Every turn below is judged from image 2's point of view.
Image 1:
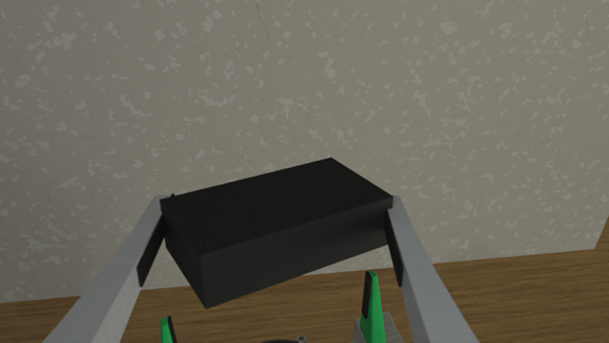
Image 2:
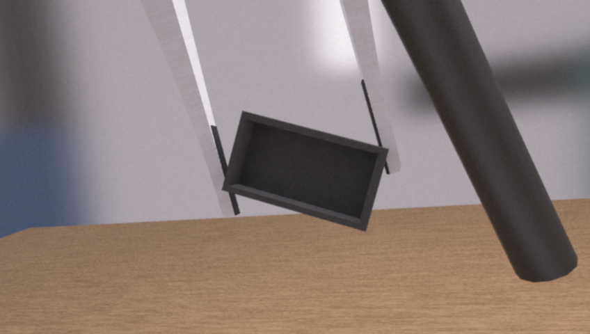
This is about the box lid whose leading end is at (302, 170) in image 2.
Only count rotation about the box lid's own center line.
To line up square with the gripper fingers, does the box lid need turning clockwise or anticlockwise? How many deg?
Anticlockwise, 31 deg
